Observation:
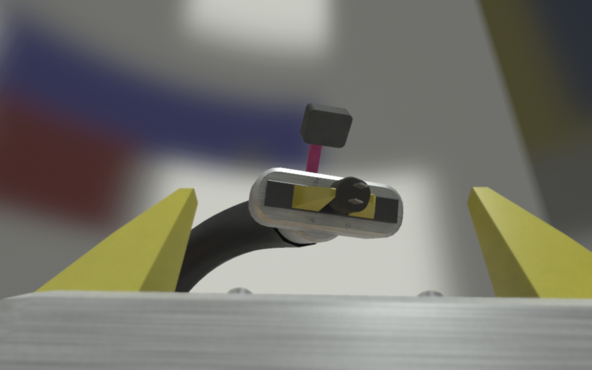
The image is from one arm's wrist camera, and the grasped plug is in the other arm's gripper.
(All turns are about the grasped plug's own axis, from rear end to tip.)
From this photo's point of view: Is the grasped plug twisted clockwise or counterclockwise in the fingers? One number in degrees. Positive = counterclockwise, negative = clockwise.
-13

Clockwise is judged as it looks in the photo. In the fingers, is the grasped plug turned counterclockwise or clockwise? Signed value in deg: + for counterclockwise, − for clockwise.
-13

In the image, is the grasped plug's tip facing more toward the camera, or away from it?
toward
